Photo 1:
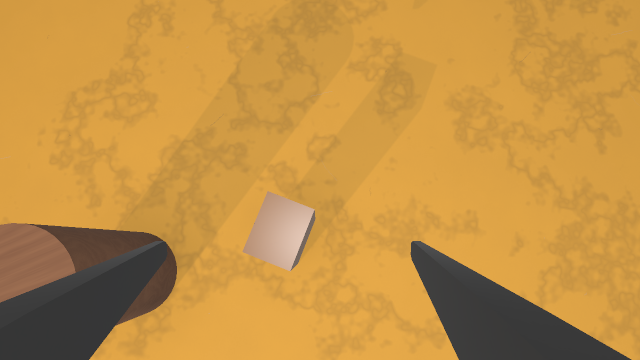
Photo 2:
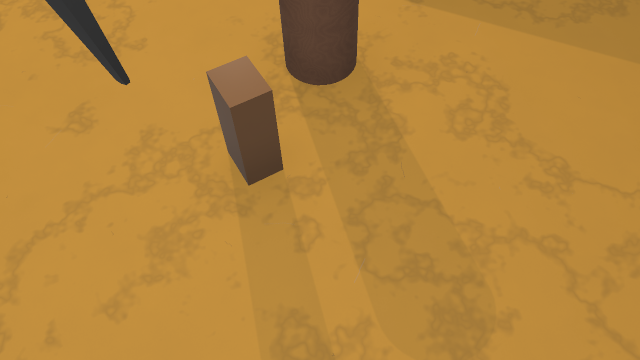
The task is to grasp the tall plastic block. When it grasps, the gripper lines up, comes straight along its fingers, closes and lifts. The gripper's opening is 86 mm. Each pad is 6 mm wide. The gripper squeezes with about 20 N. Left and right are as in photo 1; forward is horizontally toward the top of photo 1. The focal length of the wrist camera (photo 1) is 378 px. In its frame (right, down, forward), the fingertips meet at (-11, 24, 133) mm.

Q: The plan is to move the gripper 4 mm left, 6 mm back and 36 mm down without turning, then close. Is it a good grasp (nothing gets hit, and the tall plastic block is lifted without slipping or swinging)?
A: No.

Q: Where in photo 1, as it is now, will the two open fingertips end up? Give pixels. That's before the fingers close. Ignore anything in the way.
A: (189, 261) and (383, 261)

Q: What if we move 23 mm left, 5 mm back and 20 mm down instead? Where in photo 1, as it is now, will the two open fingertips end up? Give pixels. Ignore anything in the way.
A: (128, 261) and (341, 261)
